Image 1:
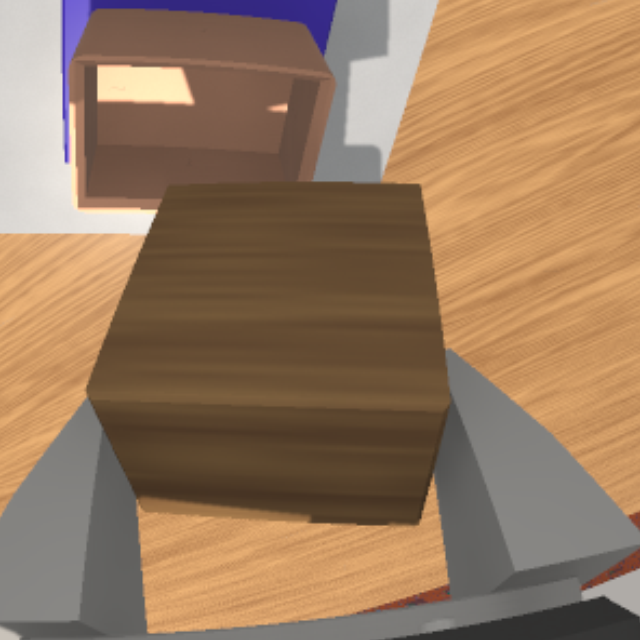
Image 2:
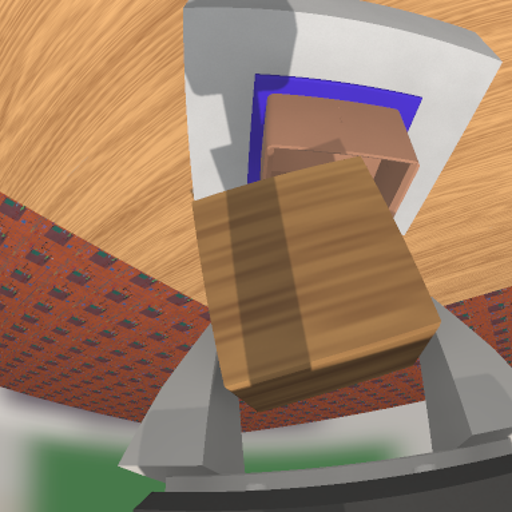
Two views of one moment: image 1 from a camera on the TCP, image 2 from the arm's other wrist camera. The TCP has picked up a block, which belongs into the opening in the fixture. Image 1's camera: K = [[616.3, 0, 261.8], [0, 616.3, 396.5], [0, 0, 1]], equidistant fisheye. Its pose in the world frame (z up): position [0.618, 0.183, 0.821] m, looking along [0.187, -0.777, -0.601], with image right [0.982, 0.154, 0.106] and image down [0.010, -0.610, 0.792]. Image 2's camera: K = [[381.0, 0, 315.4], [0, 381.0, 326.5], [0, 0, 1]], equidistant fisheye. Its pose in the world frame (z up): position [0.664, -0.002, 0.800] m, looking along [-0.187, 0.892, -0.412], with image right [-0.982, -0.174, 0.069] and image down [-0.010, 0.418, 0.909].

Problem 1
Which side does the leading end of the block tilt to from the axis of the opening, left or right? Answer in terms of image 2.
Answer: left
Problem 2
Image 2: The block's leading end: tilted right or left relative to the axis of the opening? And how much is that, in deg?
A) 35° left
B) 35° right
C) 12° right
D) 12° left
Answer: D
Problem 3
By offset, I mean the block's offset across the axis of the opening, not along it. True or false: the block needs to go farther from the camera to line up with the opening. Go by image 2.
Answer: True
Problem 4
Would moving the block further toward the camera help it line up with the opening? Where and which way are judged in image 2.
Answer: No
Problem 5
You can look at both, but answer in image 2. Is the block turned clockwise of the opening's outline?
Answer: No.
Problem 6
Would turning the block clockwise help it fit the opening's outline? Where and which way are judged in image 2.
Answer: Yes.
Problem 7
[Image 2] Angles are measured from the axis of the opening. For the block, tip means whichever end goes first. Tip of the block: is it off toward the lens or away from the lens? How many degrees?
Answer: Toward the lens, 3°
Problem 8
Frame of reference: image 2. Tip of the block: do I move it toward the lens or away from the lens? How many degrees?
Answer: Away from the lens, 3°
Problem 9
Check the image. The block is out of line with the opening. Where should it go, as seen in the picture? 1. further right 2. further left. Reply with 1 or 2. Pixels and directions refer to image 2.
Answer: 1
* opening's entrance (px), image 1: (196, 142)
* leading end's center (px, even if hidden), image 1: (296, 247)
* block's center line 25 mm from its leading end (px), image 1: (288, 321)
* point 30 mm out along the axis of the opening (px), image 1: (200, 212)
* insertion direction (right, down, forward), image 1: [-0.11, -0.79, 0.60]
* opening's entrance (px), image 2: (335, 191)
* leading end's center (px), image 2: (283, 210)
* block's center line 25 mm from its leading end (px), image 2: (302, 269)
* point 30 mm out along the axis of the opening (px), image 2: (343, 247)
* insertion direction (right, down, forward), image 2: [-0.07, -0.91, 0.41]
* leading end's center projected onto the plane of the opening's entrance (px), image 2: (282, 164)
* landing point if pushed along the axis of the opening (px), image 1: (283, 190)
